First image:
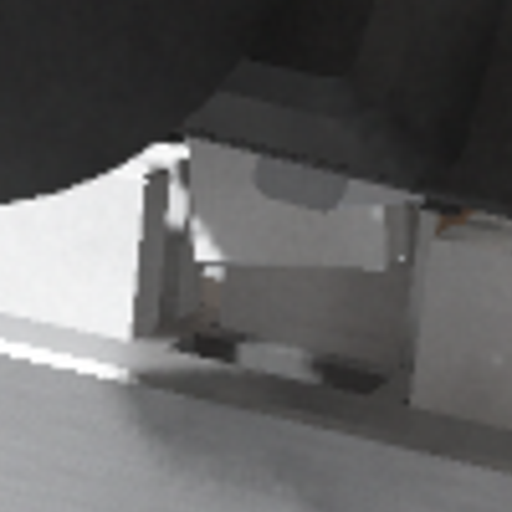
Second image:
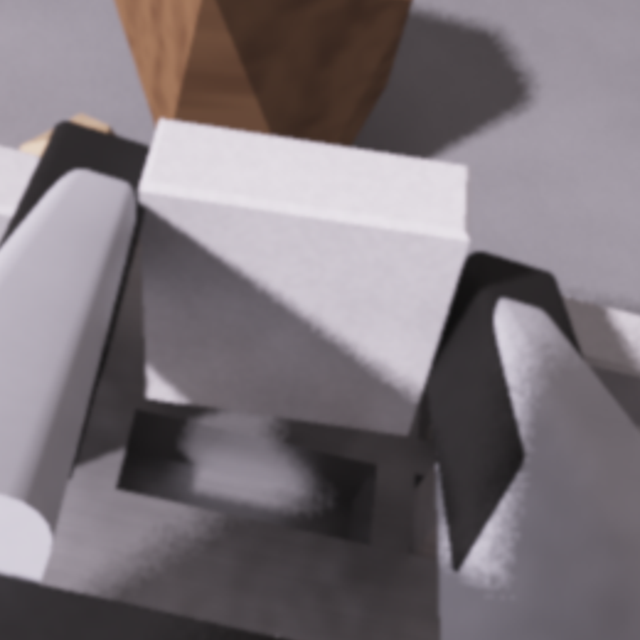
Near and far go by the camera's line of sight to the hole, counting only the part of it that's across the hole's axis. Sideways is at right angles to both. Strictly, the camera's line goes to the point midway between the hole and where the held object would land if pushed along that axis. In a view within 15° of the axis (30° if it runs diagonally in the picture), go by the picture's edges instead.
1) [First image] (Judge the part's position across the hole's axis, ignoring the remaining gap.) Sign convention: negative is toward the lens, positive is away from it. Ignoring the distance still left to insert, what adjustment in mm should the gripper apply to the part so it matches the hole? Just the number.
-4
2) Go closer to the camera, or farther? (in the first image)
Closer.
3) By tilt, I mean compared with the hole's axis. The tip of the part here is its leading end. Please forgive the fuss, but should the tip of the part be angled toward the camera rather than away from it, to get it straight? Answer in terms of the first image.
No
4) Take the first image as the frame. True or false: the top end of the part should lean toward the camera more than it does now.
True
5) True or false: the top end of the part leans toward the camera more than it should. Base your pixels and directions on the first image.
False
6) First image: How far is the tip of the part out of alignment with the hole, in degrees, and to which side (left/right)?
9 degrees, right
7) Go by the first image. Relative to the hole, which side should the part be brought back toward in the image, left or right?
Left
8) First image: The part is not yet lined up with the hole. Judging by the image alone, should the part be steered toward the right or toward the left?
Toward the left
